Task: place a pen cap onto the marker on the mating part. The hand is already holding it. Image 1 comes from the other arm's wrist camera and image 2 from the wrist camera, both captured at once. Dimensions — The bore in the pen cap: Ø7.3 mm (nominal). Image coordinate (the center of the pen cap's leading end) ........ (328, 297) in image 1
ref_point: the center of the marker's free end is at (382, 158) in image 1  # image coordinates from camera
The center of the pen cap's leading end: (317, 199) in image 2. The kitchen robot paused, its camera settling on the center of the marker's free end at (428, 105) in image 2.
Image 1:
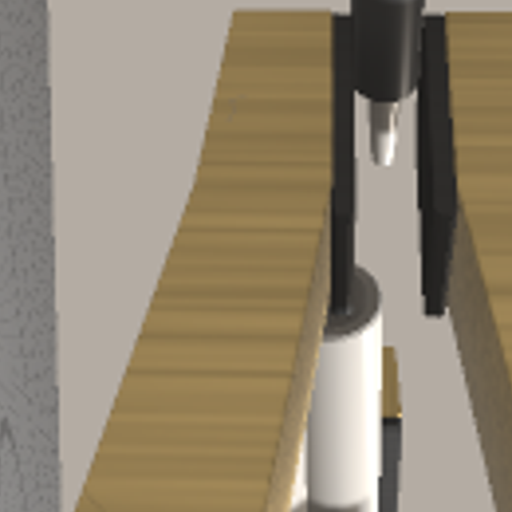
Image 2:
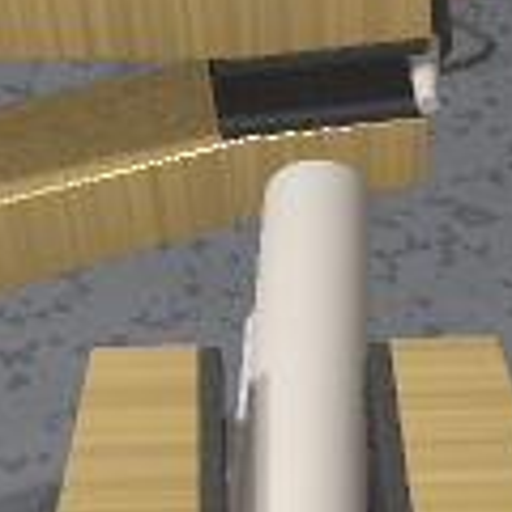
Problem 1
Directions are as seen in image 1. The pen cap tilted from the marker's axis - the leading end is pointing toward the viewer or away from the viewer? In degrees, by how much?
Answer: 2° away
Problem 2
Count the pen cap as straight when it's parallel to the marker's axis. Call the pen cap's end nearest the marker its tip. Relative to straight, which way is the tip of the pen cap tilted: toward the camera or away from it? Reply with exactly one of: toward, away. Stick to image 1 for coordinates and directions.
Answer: away
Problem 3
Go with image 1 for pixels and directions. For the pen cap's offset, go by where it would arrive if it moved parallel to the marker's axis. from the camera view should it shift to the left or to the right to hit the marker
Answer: to the right
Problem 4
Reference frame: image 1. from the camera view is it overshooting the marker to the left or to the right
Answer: to the left
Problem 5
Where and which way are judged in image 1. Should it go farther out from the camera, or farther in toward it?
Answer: Farther out from the camera, 10.6 mm.
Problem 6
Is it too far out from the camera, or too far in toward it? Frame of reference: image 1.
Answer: Too far in toward the camera, 10.6 mm.
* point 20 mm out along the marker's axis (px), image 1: (377, 298)
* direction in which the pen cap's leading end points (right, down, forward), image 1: [-0.03, -0.80, -0.60]
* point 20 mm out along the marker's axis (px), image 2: (440, 250)
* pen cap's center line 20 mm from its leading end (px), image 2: (310, 353)
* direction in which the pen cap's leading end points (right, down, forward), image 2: [0.07, -0.72, 0.69]
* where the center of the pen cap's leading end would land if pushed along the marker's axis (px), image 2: (317, 149)
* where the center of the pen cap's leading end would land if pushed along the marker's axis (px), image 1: (328, 242)
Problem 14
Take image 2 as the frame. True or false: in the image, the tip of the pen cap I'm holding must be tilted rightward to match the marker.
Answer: False
